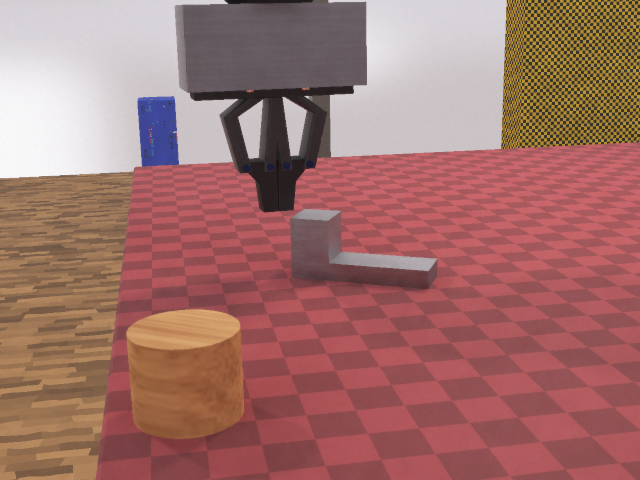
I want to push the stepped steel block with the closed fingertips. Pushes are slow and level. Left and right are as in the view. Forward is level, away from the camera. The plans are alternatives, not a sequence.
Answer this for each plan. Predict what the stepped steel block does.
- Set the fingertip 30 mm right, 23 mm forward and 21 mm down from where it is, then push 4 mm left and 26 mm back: It slides, and turns counterclockwise by about 25° (seen from above).
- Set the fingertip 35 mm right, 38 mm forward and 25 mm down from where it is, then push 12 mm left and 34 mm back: It slides, and turns counterclockwise by about 20° (seen from above).
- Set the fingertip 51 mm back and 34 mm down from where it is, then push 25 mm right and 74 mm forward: It slides, and turns clockwise by about 65° (seen from above).
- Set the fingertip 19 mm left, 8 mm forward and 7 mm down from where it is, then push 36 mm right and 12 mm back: It slides along with almost no turn.
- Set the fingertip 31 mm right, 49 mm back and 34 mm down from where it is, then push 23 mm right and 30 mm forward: It slides, and turns counterclockwise by about 25° (seen from above).
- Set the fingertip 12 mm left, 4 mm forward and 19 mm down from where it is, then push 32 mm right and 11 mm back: It slides along with almost no turn.
